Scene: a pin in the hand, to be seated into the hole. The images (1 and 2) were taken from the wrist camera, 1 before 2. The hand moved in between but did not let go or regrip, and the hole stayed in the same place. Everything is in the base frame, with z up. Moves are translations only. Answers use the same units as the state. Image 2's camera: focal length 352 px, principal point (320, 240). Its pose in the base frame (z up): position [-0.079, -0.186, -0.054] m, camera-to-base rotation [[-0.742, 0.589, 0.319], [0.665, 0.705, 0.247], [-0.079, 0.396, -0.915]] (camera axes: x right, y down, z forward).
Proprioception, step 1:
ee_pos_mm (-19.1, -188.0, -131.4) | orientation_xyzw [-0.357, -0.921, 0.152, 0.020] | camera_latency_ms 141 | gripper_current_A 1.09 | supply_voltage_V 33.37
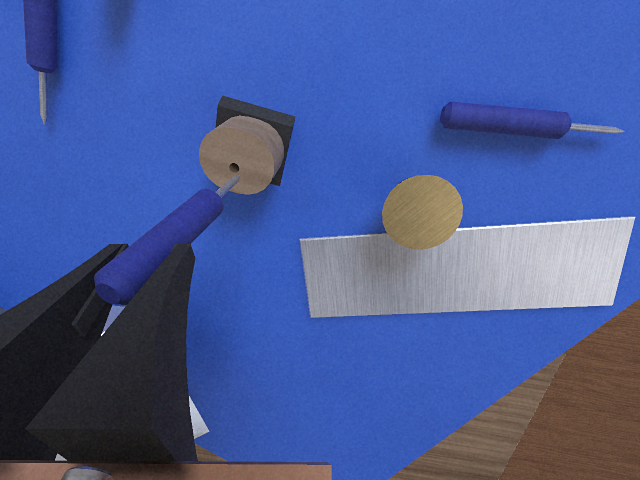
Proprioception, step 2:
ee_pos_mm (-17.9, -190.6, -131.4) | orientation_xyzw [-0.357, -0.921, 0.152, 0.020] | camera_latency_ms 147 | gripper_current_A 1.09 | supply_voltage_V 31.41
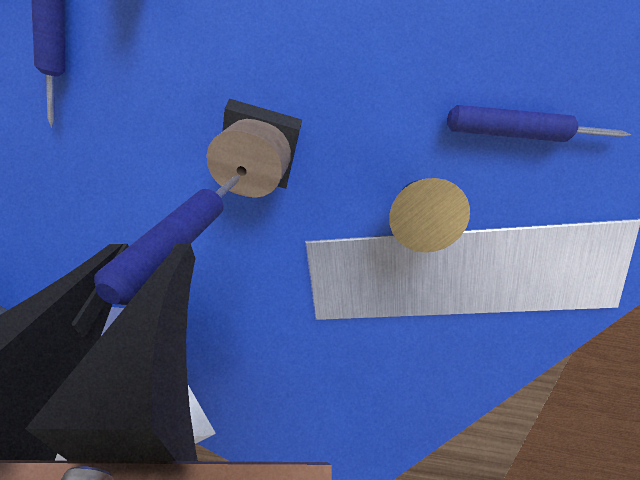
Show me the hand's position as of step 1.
(-19.1, -188.0, -131.4)
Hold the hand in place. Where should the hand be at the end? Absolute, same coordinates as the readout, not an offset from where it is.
(-17.9, -190.6, -131.4)
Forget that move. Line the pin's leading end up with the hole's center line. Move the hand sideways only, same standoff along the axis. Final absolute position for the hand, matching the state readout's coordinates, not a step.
(-17.4, -191.1, -131.4)
